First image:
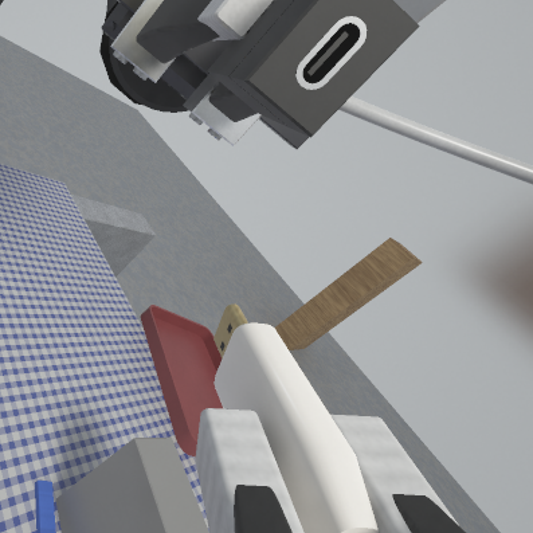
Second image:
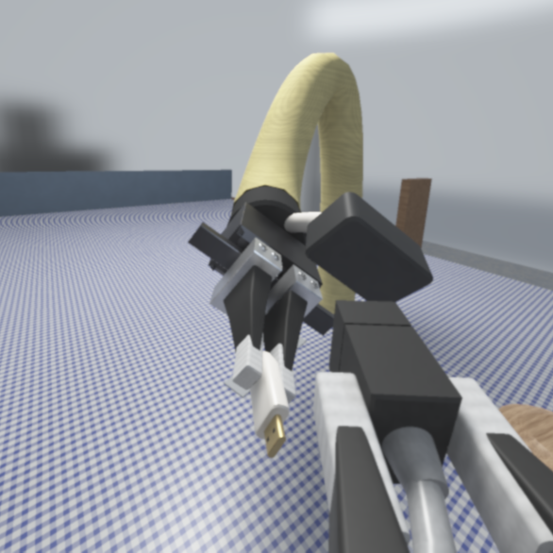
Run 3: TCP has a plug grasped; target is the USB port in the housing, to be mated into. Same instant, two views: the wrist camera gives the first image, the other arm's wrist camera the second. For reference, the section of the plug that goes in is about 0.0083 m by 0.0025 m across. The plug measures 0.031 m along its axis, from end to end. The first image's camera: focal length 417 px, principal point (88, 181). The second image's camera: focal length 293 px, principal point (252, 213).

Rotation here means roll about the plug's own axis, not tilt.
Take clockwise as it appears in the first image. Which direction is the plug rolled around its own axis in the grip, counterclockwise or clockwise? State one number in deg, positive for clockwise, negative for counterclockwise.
+10.0
